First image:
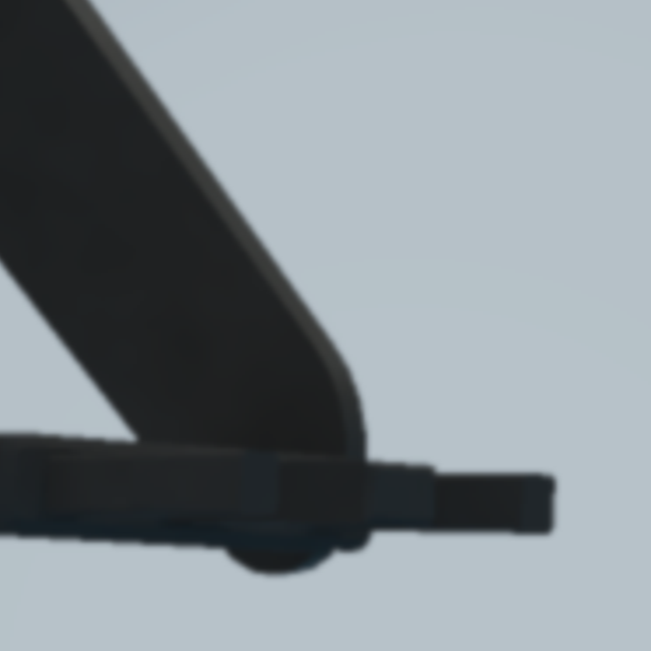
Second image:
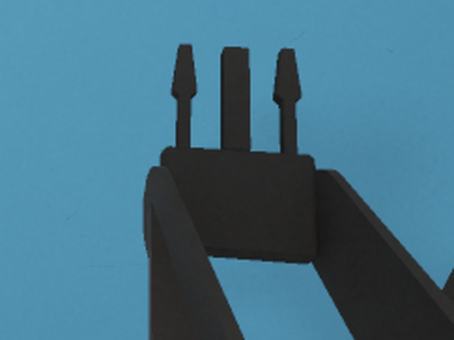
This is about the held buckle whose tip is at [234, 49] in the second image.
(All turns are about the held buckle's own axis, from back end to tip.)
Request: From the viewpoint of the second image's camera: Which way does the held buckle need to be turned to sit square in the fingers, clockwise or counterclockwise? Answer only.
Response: clockwise
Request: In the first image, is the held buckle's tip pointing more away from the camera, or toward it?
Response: toward
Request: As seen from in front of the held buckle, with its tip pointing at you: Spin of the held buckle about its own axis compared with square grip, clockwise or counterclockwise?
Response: clockwise
